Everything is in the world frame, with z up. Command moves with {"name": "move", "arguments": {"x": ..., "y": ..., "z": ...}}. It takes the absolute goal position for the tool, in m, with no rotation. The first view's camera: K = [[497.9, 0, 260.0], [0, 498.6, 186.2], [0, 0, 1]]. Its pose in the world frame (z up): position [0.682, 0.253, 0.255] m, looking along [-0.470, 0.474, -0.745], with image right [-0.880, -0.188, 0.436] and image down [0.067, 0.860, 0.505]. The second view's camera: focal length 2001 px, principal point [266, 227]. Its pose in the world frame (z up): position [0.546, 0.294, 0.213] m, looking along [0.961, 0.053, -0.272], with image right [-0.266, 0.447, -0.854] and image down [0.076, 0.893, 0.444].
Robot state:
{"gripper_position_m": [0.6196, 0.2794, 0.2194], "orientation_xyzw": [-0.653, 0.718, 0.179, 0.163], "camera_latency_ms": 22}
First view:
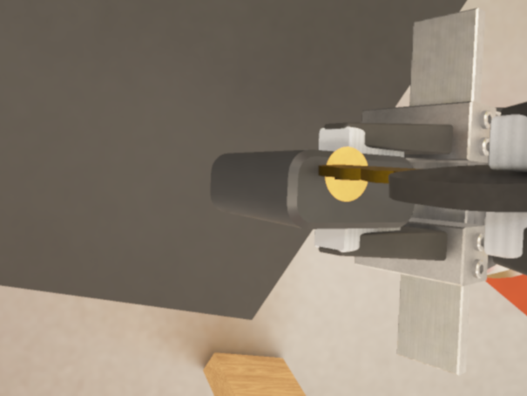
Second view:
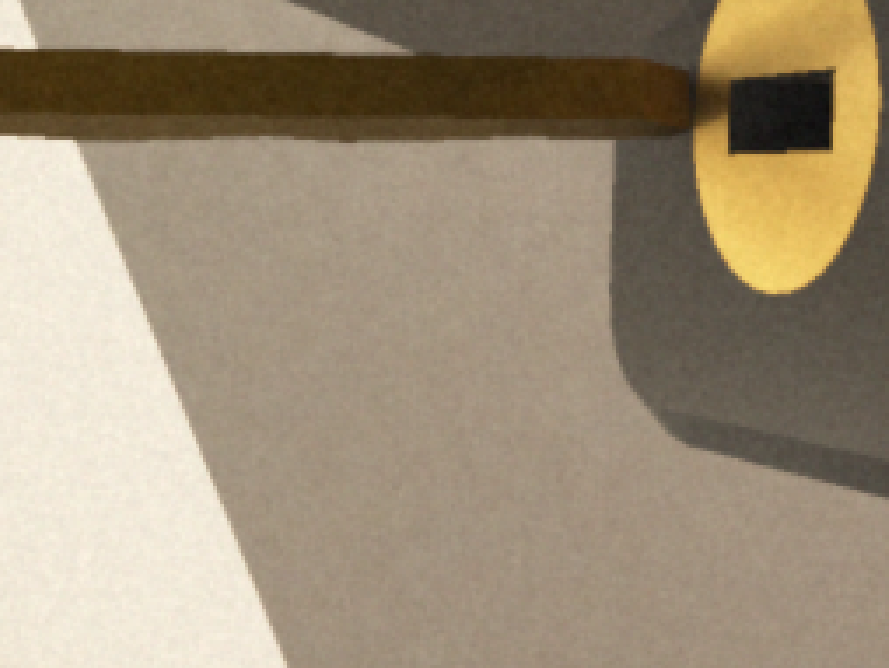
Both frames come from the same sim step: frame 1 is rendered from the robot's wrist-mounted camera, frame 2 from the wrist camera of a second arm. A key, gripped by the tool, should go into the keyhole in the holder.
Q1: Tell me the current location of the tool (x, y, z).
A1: [0.6196, 0.2794, 0.2194]
